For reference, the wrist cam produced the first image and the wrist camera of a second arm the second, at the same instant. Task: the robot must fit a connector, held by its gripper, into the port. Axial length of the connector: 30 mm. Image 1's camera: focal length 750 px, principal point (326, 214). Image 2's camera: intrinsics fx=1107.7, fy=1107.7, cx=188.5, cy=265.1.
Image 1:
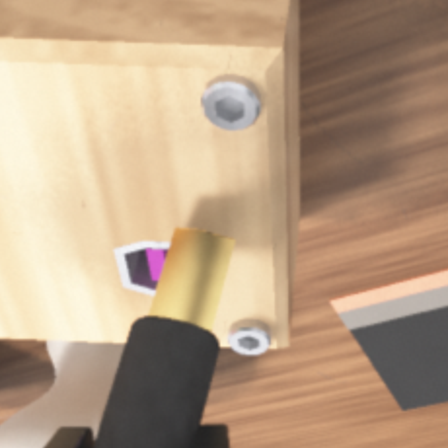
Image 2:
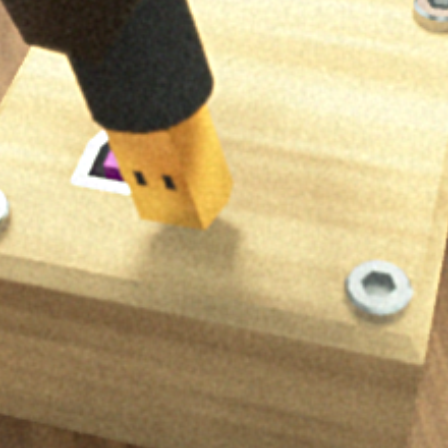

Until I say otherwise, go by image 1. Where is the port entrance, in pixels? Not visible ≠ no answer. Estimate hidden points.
(156, 269)

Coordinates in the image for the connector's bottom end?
(202, 243)

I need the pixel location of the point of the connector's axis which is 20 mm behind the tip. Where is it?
(157, 402)

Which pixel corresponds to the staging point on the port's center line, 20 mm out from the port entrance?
(122, 397)

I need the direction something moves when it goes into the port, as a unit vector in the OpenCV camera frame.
[0.03, -0.69, 0.73]

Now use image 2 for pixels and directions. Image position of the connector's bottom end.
(192, 203)

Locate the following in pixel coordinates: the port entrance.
(134, 157)

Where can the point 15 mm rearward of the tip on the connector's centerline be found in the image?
(144, 75)

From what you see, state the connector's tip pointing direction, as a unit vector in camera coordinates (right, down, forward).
[0.30, 0.75, 0.59]

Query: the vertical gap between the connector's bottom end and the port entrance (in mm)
3.1 mm

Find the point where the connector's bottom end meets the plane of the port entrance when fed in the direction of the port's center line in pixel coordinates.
(193, 224)

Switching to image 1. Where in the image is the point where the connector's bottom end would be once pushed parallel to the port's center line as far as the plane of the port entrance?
(206, 225)

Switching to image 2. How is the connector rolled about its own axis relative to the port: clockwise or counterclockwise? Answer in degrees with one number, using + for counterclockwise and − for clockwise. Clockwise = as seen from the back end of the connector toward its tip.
-16

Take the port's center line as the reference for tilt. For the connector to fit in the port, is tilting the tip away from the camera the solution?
Yes

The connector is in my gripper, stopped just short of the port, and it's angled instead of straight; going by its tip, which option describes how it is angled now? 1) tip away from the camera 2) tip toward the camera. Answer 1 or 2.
2

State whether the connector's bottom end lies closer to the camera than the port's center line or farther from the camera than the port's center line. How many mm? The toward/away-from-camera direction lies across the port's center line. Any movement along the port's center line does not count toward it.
Closer, 10.1 mm

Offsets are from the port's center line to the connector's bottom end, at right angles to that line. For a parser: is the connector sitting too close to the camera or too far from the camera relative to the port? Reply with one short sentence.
It is too close to the camera.

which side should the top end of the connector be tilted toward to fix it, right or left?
right

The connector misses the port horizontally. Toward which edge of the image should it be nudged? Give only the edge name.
left

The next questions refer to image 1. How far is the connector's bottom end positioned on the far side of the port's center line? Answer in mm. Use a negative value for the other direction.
-10.4

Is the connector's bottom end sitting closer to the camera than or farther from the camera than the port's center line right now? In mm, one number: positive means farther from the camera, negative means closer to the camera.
-10.4
